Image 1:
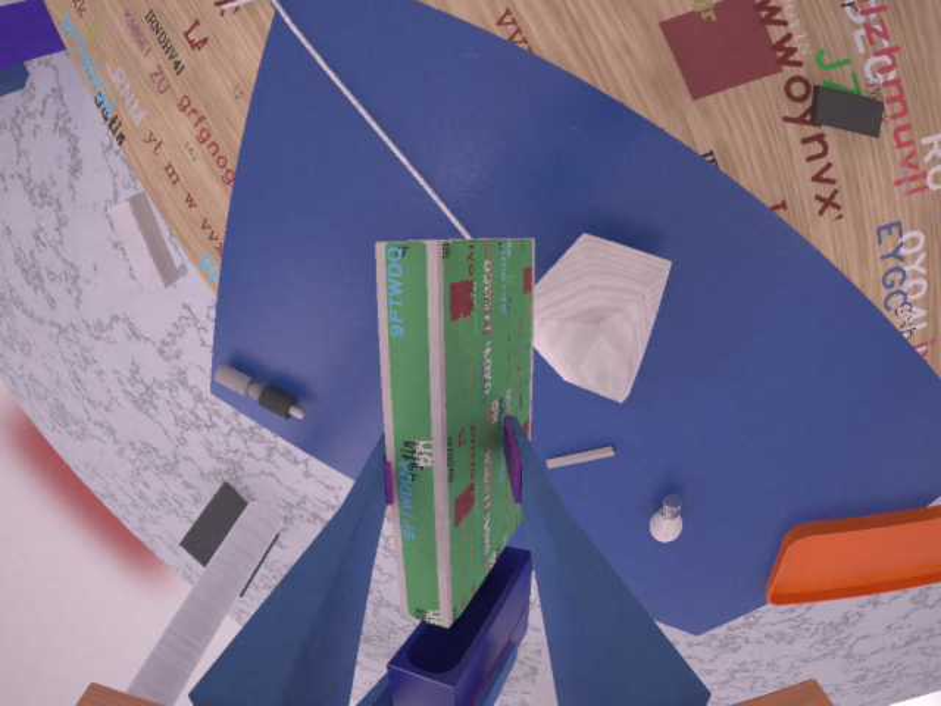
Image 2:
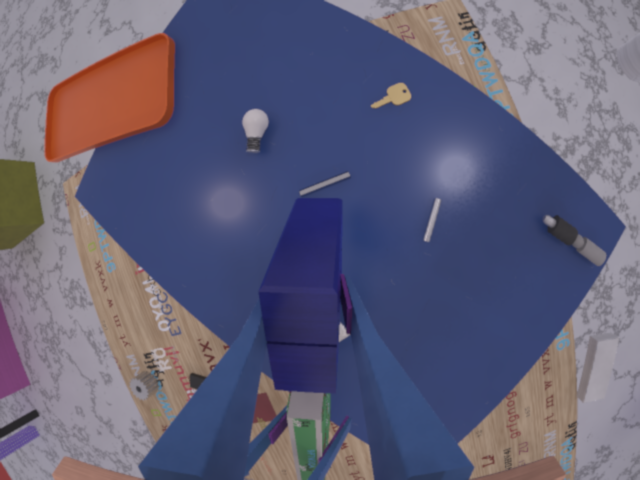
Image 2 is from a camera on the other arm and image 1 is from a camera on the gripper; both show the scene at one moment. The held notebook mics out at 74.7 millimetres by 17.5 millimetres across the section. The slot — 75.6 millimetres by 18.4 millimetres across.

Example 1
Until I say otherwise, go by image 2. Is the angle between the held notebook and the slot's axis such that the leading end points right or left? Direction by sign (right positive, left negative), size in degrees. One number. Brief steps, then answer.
Leading end at [311, 361]
50 mm back along its center line: [314, 413]
If it were straight, that would be at [314, 413]
The difference has a component of 0.5 px left
At about 1.59 px/mm, that's 0.5 / 1.59 = 0.3 mm
Its tail end leans asin(0.3 / 50) = 0° that way
So: 0
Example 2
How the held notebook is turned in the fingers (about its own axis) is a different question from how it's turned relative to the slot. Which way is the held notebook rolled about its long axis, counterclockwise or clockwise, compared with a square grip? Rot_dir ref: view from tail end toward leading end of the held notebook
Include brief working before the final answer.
Across its leading end, its midline runs from [296, 361] to [327, 362]
Square in the fingers, that would run from [298, 356] to [325, 367]
So it's rolled about 25° clockwise
So: Clockwise
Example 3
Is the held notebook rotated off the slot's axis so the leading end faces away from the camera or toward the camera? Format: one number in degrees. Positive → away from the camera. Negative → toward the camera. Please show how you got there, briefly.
Leading end at [311, 361]
50 mm back along its center line: [314, 413]
If it were straight, that would be at [314, 413]
The difference has a component of 0.2 px away from the camera
At about 1.27 px/mm, that's 0.2 / 1.27 = 0.2 mm
Its tail end leans asin(0.2 / 50) = 0° that way
So: 0
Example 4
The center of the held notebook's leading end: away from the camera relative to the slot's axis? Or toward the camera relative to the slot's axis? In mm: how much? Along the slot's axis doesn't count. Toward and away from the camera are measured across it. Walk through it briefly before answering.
Image 2: leading end at [311, 361], slot at [314, 326]
Image 1: leading end at [473, 554], slot at [470, 602]
Let g be the gap along the axis, d the offset away from image 2's camera, and s the offset to the right in image 2
s ≈ -2.3 mm
In image 2 it looks 19.2 mm out along the axis: 0.75 g - 0.66 d - 0.01 s = 19.2
In image 1 it looks 16.8 mm out along the axis: 0.74 g + 0.57 d + 0.35 s = 16.8
Solving: g = 24.6 mm, d = -1.1 mm
So: 1.1 mm toward
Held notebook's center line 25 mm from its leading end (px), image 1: [473, 493]
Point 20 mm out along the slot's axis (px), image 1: [469, 561]
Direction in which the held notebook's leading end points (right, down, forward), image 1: [0.01, 0.97, 0.23]
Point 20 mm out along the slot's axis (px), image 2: [315, 354]
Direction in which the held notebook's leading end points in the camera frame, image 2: [-0.02, -0.89, -0.45]
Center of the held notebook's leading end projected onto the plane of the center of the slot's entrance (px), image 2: [309, 327]
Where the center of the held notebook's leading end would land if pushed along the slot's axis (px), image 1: [474, 605]
